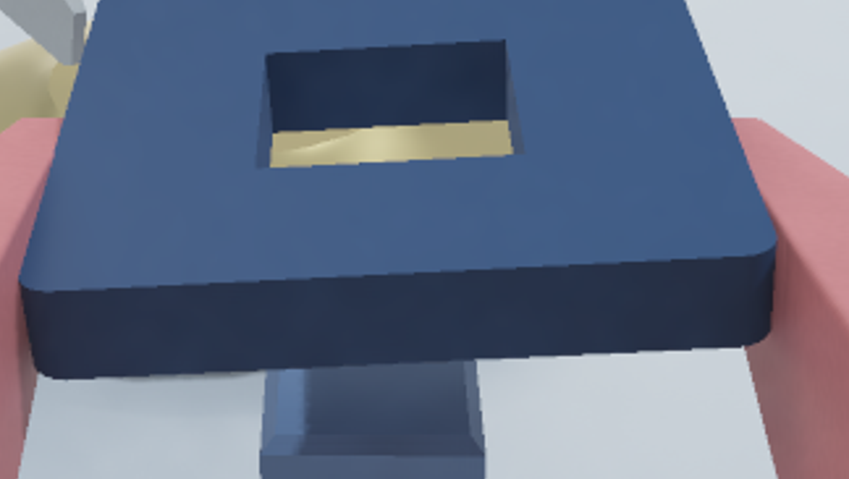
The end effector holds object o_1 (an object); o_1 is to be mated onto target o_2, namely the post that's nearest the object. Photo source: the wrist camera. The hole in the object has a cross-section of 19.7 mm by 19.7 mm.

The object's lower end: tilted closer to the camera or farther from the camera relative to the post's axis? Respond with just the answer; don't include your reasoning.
Farther

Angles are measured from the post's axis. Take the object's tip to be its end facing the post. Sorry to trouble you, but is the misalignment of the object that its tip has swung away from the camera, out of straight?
Yes

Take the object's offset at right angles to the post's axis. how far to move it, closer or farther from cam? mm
closer, 1.1 mm

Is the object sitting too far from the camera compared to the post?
Yes

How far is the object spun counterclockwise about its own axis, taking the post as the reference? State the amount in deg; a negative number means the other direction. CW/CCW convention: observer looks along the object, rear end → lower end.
0

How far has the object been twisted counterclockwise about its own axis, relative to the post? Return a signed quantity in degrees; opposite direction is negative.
0

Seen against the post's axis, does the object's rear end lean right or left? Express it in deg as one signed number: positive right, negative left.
-4

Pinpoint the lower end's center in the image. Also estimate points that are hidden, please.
(392, 183)

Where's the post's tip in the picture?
(371, 379)

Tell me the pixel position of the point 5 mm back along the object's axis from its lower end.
(388, 128)

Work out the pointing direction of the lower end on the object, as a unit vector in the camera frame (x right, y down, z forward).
[0.07, 0.86, 0.50]

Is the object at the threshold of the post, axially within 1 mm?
No

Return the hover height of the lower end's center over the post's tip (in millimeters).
17.9 mm

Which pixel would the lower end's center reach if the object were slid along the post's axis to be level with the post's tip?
(389, 372)
